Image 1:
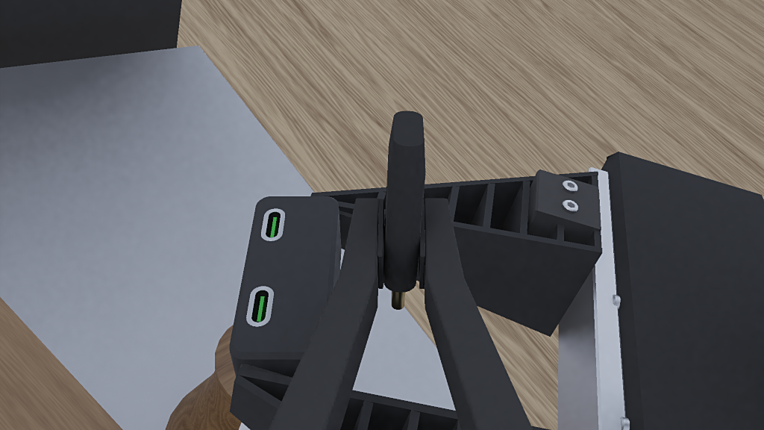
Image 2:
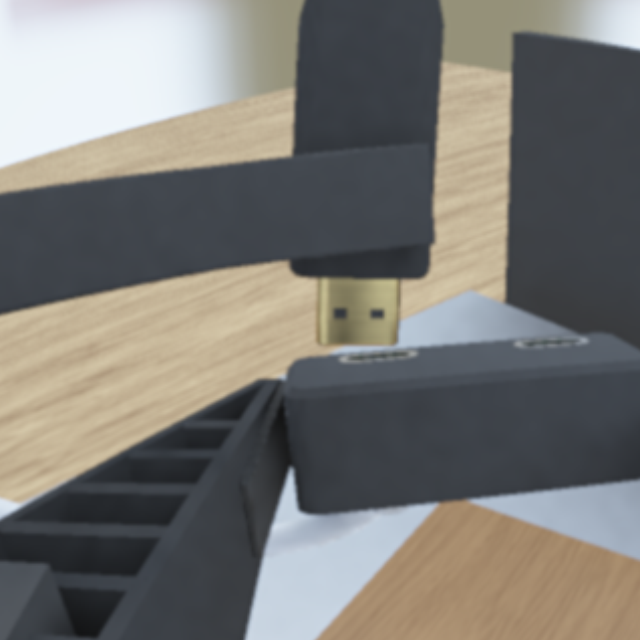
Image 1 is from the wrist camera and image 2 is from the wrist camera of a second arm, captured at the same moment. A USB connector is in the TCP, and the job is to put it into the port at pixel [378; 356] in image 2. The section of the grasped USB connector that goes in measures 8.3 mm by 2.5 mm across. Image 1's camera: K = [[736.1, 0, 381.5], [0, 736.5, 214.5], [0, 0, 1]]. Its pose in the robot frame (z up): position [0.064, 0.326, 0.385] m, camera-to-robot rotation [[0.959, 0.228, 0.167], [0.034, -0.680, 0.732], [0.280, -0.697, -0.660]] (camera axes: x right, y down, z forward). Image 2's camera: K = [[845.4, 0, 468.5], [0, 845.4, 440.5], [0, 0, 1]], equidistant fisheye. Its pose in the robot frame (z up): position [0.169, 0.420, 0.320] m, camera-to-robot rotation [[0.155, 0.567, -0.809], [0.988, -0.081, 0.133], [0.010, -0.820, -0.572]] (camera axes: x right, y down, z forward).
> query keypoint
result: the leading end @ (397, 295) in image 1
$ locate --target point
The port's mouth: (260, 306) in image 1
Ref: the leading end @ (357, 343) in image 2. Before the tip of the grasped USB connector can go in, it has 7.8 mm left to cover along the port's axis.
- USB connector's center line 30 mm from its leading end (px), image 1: (406, 167)
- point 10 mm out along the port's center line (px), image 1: (254, 273)
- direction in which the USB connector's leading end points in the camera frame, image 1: [-0.03, 0.79, 0.61]
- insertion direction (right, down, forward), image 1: [0.01, 0.73, 0.69]
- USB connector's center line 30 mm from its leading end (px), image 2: (370, 40)
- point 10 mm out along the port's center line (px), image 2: (373, 283)
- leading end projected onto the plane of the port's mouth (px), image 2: (363, 418)
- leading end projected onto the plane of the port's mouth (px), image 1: (397, 320)
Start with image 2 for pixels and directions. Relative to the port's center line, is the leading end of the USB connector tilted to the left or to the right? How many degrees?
left, 6°
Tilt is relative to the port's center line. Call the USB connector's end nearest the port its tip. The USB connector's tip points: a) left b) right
a
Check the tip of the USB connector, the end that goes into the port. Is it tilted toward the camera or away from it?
Away from it
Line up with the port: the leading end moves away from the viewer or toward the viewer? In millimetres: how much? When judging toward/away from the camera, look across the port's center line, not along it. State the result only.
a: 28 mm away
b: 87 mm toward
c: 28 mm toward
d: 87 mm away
a
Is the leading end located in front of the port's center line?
yes
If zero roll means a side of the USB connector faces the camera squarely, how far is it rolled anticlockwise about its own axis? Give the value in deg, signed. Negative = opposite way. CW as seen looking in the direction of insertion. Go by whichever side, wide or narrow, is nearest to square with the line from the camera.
3
